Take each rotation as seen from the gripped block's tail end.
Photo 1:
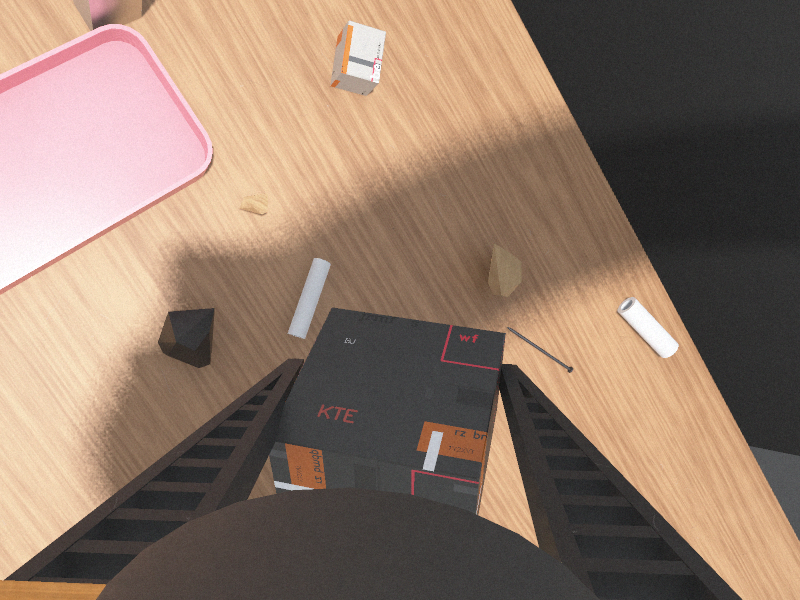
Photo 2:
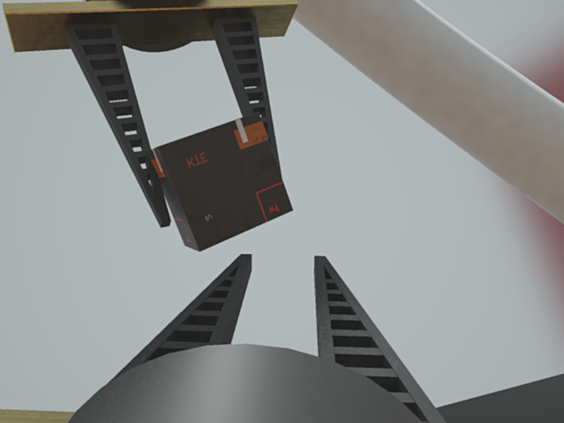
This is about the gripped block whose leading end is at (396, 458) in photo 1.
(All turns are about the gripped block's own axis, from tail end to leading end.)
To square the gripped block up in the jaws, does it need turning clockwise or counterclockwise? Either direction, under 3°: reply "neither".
counterclockwise
